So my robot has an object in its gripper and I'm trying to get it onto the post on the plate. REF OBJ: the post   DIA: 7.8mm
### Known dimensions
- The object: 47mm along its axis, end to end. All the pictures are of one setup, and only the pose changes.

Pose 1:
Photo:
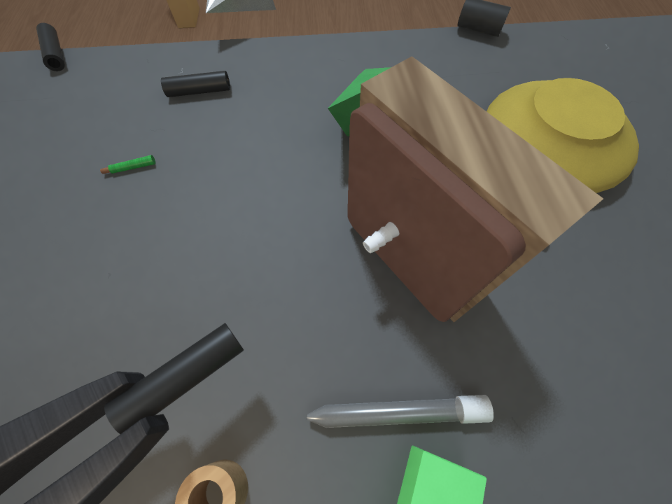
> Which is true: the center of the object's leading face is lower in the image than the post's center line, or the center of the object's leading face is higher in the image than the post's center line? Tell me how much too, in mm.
1.4 mm higher
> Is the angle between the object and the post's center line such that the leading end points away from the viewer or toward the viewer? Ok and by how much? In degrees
7° away
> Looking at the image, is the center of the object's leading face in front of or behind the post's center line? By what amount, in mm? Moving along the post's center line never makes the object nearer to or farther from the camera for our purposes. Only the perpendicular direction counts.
0.8 mm in front

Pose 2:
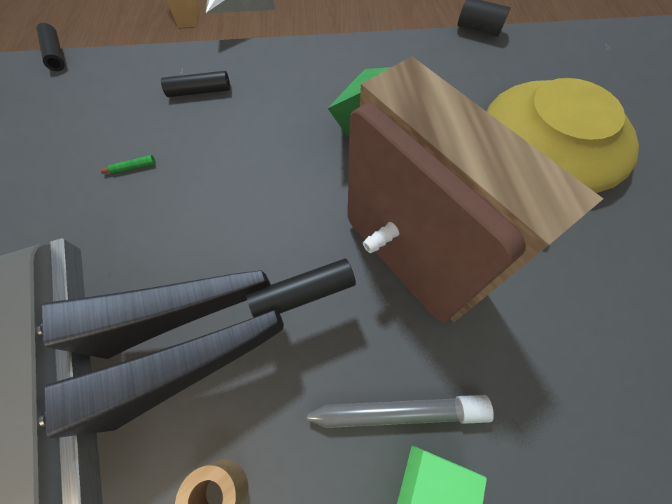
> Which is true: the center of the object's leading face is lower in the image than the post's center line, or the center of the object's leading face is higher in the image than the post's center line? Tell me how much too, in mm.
4.7 mm lower
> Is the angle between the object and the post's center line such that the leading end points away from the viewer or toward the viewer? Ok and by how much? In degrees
4° toward
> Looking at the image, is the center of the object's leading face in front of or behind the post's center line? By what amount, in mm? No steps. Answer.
6.0 mm behind
